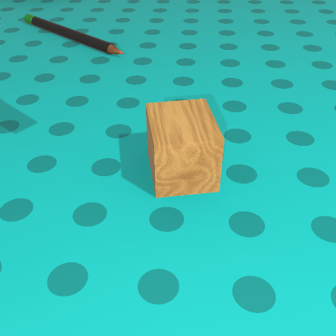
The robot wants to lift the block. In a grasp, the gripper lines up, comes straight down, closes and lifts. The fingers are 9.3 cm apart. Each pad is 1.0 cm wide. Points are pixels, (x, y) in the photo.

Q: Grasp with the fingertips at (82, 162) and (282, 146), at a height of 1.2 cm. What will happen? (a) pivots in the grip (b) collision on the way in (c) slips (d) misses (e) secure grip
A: e
